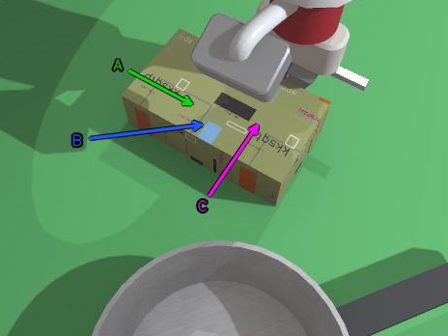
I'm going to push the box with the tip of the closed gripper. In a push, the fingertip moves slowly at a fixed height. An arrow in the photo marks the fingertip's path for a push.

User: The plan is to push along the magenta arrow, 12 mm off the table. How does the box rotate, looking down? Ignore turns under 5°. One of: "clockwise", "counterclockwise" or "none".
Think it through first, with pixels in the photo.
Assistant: The push goes from (209, 195) to (257, 125).
In the photo, it goes mostly up.
The center of mass is at (225, 113). Projected to the push's height, it's at (225, 120).
The push's line passes right of the center of mass.
Pushing up, right of the center of mass, turns it counterclockwise.
Answer: counterclockwise
